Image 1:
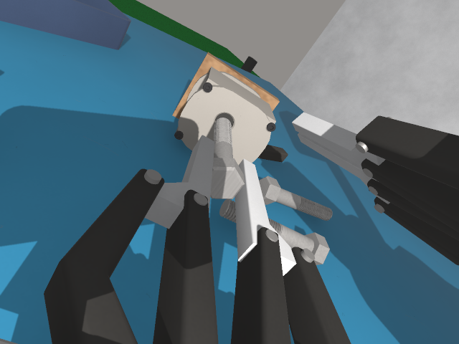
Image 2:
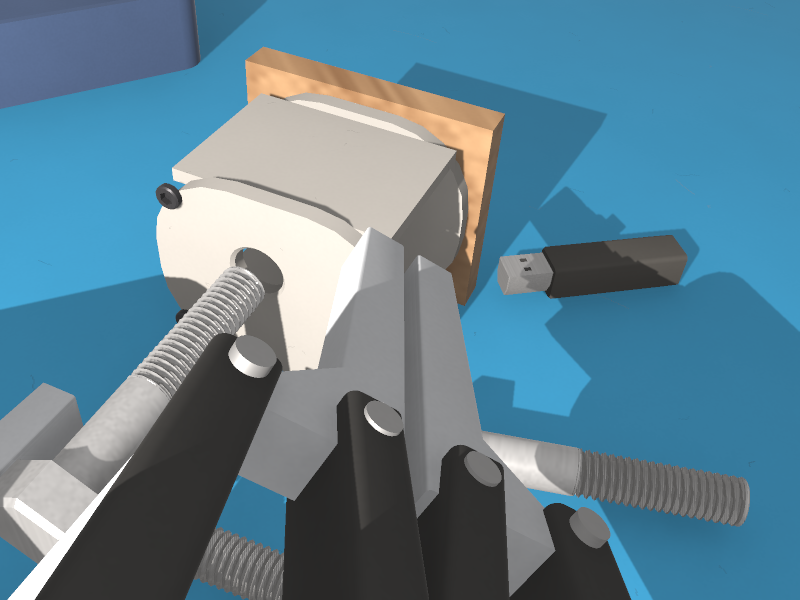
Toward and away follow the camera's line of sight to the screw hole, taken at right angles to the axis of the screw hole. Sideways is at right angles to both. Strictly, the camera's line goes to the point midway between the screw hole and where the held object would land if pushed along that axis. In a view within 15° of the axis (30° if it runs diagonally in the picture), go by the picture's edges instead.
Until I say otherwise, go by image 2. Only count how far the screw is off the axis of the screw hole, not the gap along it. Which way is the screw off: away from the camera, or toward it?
away
